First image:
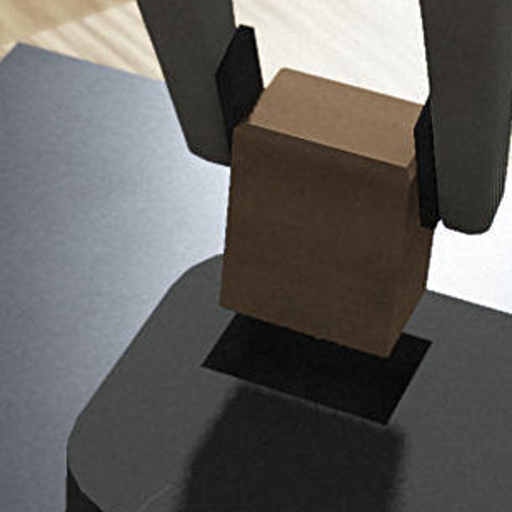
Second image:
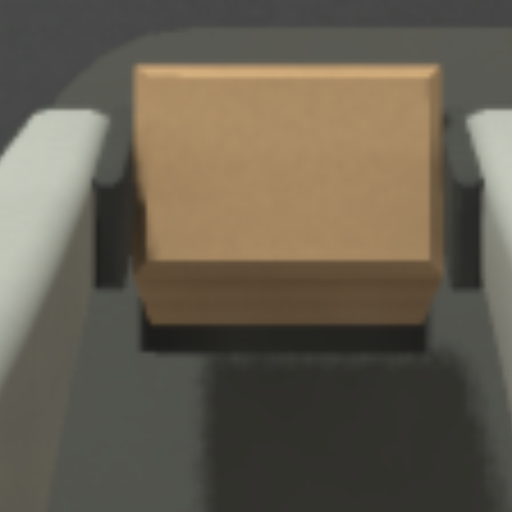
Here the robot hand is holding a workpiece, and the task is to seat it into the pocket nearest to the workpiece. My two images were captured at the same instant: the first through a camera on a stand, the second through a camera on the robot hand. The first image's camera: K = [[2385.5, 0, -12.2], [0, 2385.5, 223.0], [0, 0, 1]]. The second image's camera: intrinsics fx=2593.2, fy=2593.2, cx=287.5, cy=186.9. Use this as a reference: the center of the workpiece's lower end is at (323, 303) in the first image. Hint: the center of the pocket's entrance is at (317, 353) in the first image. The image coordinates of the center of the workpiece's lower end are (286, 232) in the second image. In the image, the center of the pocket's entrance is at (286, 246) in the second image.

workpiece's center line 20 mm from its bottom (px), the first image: (341, 143)
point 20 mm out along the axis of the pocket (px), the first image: (334, 199)
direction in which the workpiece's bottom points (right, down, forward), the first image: [0.00, 0.80, 0.61]
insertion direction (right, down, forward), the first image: [0.00, 0.80, 0.61]
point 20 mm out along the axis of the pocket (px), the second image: (286, 197)
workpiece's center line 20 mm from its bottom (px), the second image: (288, 178)
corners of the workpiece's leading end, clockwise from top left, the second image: (165, 152), (407, 152), (409, 313), (163, 312)
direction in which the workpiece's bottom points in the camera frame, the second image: [-0.01, 0.18, 0.98]
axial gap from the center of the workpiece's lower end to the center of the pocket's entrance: 6.8 mm
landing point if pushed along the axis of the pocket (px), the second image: (286, 247)
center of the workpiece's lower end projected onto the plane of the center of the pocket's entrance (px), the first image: (317, 354)

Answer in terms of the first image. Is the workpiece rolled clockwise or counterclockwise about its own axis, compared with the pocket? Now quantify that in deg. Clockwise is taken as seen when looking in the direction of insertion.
0°
